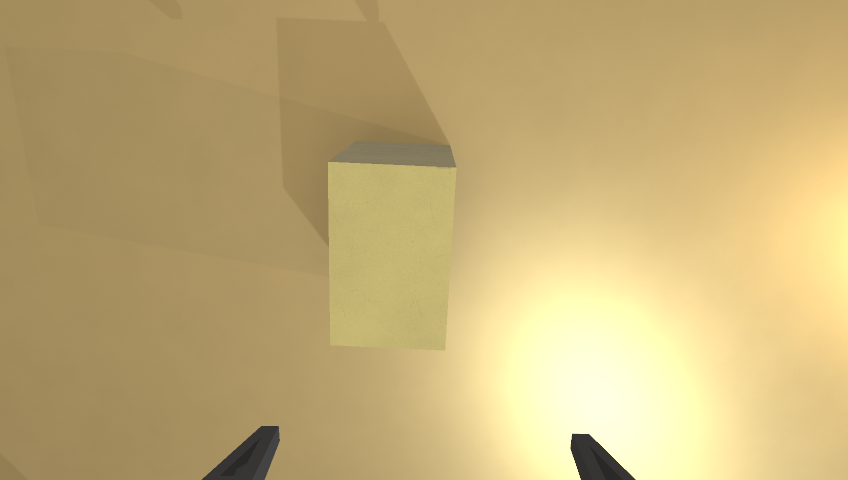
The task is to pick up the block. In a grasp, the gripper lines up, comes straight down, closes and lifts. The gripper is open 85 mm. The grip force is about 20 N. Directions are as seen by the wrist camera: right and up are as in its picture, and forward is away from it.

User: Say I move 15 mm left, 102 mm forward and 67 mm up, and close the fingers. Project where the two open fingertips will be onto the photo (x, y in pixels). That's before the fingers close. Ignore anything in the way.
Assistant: (306, 218) and (479, 222)

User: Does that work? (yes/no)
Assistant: yes

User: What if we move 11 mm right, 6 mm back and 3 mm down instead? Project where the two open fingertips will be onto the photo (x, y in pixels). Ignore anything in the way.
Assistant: (312, 453) and (617, 461)

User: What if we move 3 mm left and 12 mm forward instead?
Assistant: (281, 419) and (551, 426)

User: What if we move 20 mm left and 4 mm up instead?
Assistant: (211, 418) and (502, 425)

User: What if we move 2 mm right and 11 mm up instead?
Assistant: (286, 396) and (578, 403)

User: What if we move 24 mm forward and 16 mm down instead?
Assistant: (299, 453) and (550, 460)

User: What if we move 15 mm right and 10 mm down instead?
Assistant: (330, 467) and (622, 475)

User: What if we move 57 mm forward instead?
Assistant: (319, 379) and (530, 385)
